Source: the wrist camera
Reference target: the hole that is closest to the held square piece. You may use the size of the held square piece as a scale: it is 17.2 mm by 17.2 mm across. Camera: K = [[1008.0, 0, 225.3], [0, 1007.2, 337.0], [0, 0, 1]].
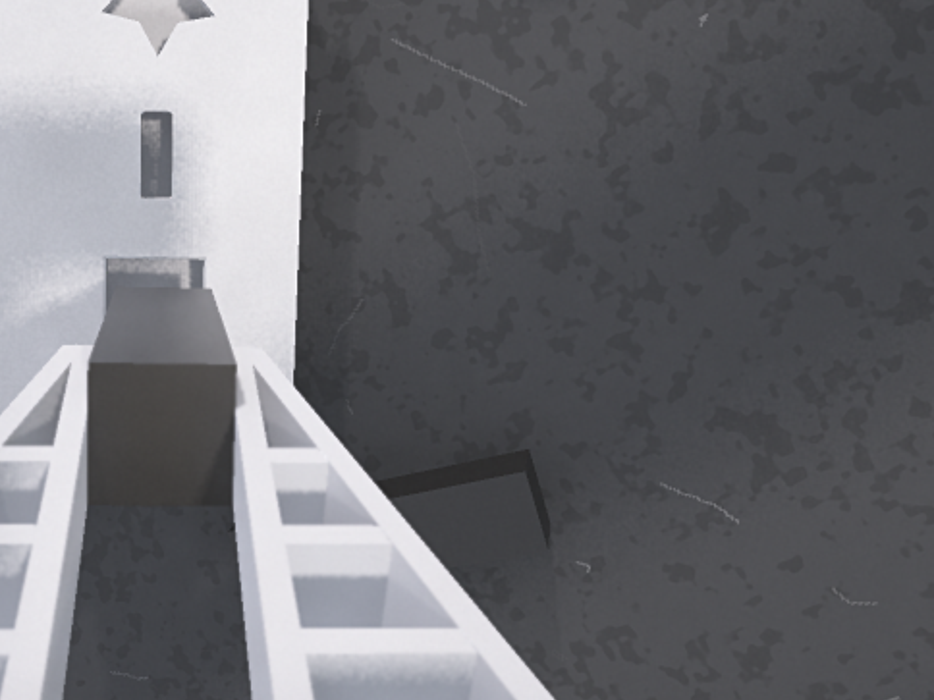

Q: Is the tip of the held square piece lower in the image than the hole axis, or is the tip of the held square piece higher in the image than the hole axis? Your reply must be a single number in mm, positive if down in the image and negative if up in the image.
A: +1.7
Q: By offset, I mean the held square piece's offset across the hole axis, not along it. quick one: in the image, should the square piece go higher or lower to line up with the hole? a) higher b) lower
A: a
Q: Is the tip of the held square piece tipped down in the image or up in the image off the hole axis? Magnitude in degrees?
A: 0 degrees
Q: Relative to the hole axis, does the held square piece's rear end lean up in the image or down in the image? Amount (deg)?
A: 0 degrees
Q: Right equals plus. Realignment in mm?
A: -1.8 mm
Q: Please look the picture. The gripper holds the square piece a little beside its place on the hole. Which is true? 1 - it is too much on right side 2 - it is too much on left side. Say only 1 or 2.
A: 1
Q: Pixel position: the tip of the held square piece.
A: [163, 334]
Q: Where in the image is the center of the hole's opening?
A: [154, 307]
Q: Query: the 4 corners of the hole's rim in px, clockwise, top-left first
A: [105, 258], [204, 260], [202, 356], [105, 354]
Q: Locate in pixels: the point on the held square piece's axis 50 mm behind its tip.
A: [162, 400]
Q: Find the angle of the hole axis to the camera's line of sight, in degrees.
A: 9 degrees
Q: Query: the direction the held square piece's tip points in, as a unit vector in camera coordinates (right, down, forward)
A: [-0.06, -0.18, 0.98]
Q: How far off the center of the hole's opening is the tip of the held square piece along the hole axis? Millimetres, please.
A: Can't tell exactly when looking along the axis: roughly 18 to 39 mm. A look from the side would help.
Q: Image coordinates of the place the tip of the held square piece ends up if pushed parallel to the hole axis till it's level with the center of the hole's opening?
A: [163, 316]
